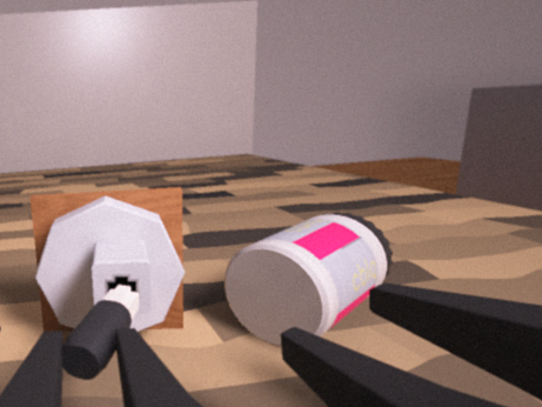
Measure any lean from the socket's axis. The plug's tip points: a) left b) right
b

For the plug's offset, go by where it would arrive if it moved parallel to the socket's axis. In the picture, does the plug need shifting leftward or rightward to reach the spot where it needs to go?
It needs shifting leftward.

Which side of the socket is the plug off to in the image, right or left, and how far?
Right, 1.1 mm
